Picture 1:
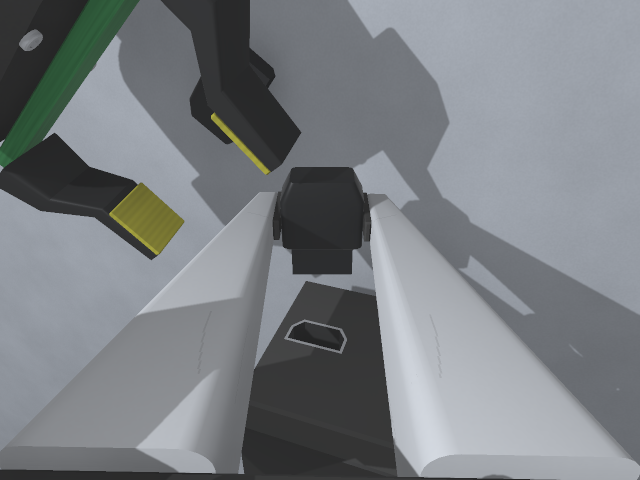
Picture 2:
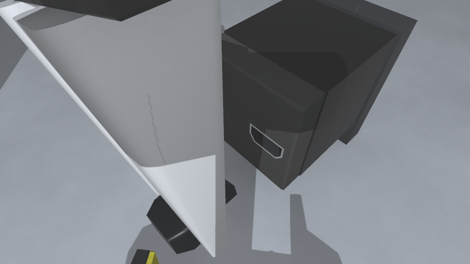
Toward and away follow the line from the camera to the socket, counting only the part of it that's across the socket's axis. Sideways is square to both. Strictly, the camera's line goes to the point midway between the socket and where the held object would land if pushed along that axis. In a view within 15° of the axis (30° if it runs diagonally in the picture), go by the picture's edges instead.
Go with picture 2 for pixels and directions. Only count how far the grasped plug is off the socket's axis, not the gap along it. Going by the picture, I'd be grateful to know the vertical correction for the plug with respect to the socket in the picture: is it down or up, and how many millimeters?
Up, 2 mm
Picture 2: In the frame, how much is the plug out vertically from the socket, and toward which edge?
2 mm, toward the bottom edge
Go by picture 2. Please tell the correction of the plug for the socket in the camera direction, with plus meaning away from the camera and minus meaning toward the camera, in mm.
-4 mm
